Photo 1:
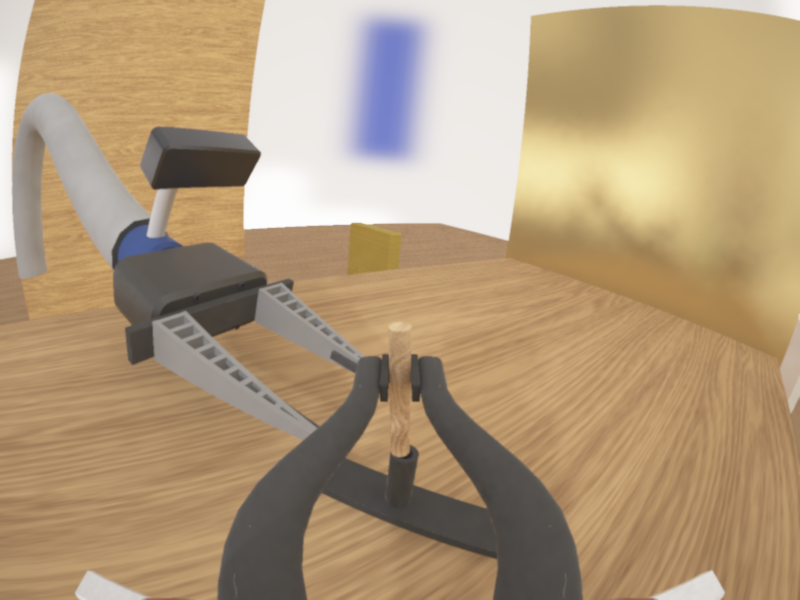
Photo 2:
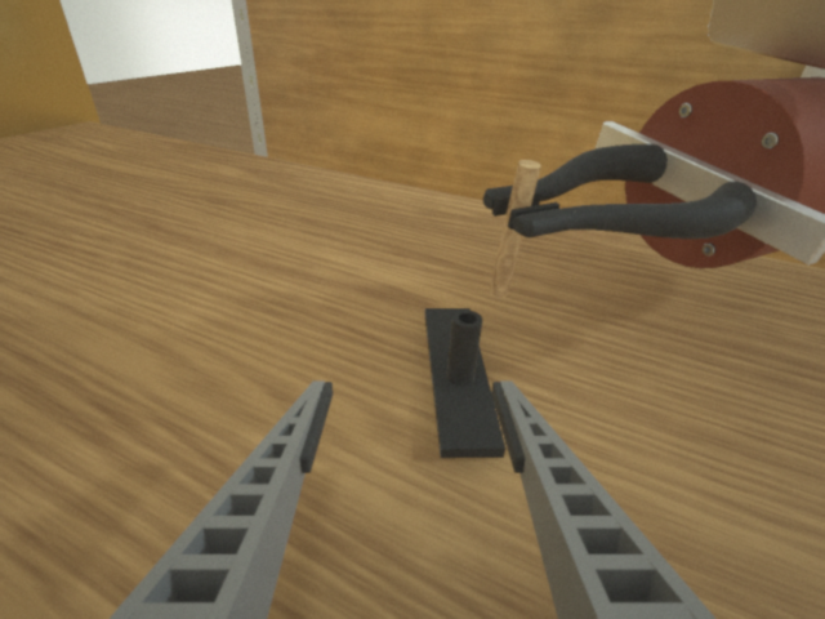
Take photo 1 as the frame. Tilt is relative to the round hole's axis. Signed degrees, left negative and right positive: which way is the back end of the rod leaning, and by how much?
-5°
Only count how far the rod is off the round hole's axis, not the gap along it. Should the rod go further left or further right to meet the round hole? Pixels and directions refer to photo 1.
right
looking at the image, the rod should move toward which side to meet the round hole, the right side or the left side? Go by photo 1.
the right side
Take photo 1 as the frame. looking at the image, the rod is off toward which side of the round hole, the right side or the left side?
the left side
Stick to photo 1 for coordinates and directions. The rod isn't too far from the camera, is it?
No, it isn't.
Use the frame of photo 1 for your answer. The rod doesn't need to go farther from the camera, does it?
Yes, it does.
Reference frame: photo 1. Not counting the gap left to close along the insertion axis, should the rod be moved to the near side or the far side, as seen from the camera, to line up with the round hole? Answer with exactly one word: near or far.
far
